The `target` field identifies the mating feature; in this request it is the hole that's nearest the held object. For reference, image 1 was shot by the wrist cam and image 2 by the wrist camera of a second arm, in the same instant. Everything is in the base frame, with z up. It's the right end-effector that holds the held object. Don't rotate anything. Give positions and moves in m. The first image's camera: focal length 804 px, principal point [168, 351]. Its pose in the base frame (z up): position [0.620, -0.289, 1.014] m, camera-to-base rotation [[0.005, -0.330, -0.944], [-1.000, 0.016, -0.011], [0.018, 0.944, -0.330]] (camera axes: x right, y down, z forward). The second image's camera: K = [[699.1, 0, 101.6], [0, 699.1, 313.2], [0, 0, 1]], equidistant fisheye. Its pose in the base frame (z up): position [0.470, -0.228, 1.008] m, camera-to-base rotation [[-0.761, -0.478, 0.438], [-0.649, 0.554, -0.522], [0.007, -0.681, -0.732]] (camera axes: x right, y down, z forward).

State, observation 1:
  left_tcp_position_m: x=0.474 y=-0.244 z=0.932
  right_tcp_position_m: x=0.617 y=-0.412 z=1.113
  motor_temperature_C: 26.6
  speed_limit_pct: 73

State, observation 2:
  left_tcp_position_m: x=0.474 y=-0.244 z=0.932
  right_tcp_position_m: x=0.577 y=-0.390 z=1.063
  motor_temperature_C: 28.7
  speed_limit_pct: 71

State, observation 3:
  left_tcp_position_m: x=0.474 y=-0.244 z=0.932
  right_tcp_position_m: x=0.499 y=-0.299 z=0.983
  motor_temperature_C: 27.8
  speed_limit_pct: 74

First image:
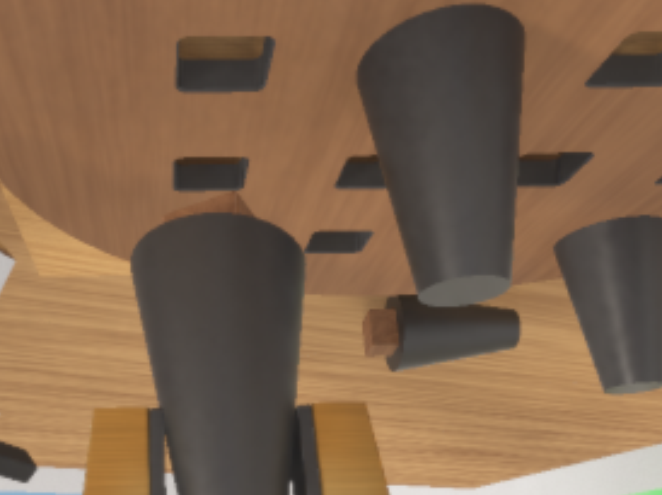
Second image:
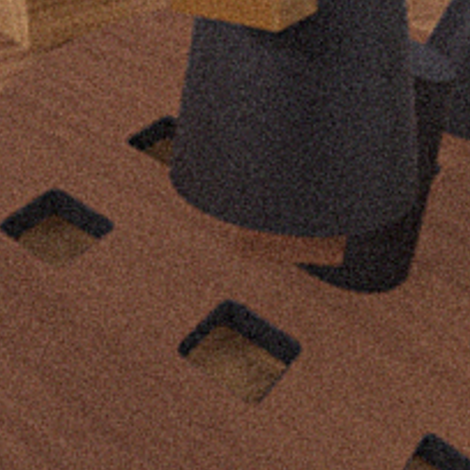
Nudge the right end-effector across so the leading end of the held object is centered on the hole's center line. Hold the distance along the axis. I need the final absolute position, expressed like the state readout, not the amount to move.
x=0.501 y=-0.301 z=0.983
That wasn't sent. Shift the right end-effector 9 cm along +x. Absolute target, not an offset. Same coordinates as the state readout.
x=0.589 y=-0.299 z=0.983
